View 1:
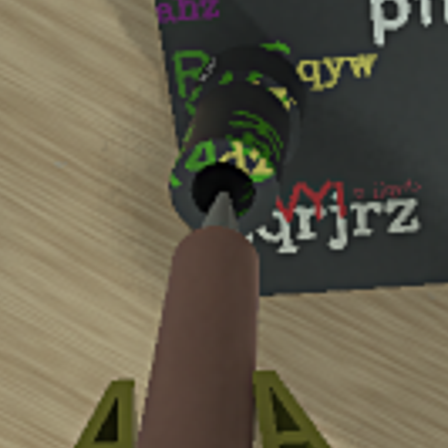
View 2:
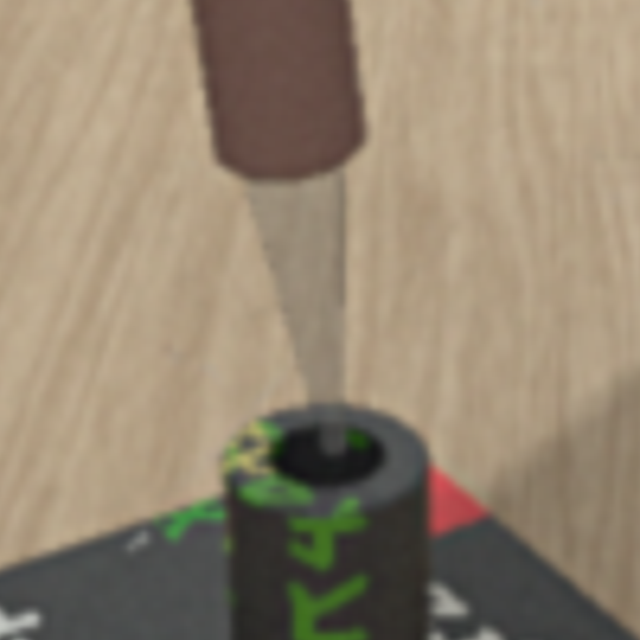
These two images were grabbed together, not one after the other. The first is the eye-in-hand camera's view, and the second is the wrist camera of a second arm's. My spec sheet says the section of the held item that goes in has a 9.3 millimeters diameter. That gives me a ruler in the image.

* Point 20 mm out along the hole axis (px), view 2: (320, 255)
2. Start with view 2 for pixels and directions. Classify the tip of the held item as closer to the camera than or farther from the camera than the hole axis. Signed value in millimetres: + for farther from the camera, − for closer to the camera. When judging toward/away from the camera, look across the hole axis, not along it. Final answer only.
+0.4
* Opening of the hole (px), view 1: (223, 191)
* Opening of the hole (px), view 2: (325, 455)
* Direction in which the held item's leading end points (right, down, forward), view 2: [0.14, 0.89, 0.44]
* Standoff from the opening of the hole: 0.3 mm
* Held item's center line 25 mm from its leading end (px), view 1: (217, 254)
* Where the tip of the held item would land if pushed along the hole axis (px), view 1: (223, 196)
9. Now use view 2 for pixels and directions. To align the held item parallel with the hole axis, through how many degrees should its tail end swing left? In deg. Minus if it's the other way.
-5.7
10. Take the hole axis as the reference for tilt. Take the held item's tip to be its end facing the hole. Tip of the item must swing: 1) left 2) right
1
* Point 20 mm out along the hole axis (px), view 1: (207, 244)
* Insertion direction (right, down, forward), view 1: [0.12, -0.38, 0.92]
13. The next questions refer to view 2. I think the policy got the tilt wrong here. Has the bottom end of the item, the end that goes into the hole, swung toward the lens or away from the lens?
toward
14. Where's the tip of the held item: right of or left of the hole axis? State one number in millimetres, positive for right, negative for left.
+0.7
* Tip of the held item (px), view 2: (334, 450)
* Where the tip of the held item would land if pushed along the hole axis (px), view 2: (334, 452)
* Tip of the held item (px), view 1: (223, 196)
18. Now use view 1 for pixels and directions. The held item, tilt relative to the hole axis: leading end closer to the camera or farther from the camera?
Farther
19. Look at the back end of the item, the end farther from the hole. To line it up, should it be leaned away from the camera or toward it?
Away
